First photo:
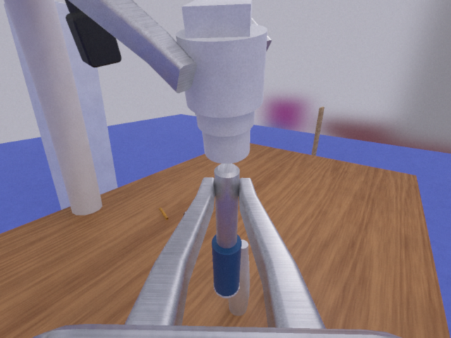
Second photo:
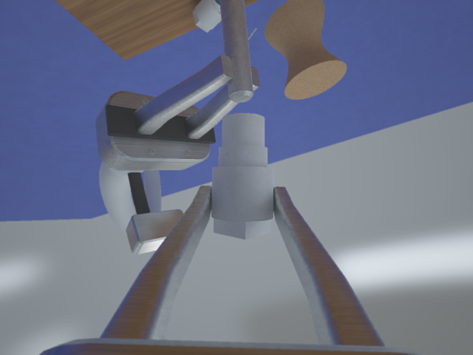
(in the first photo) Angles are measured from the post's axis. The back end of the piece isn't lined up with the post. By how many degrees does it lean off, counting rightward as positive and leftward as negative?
-2.4°

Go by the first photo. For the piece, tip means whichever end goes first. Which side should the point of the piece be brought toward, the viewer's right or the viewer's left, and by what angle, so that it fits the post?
The viewer's left, 2.4°

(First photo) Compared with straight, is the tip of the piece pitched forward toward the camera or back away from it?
The tip is pitched back away from the camera.
